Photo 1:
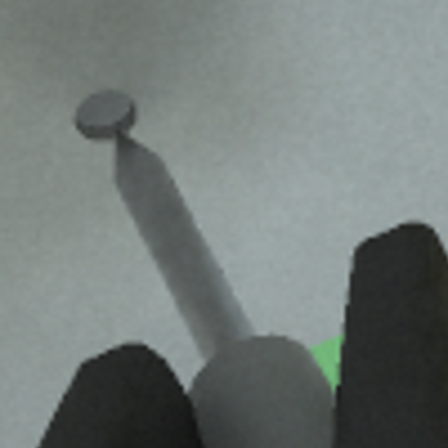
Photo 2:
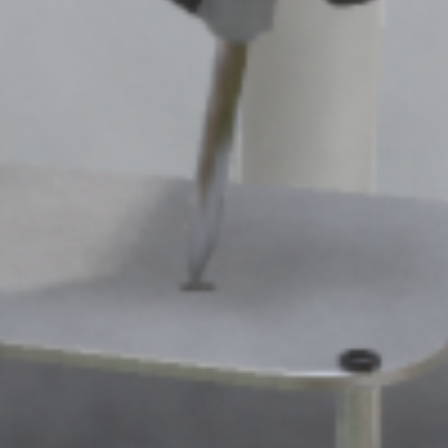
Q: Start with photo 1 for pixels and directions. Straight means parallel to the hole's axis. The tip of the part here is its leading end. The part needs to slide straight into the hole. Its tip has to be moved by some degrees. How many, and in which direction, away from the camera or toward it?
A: 5.0 degrees, toward the camera.
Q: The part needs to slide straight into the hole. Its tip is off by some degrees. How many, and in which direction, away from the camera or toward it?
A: 5.0 degrees, away from the camera.
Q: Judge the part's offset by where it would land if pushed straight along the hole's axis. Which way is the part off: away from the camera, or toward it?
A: away
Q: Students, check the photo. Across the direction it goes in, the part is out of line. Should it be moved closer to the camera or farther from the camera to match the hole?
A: Closer
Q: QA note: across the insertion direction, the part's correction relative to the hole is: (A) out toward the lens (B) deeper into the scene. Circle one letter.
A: A
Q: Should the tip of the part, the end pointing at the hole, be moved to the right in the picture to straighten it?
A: Yes
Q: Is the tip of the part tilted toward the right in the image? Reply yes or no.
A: no
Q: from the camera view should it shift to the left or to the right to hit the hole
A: to the left
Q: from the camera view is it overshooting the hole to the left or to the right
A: to the right
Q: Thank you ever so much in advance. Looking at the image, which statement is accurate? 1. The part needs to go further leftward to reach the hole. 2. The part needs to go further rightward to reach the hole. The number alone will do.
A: 1
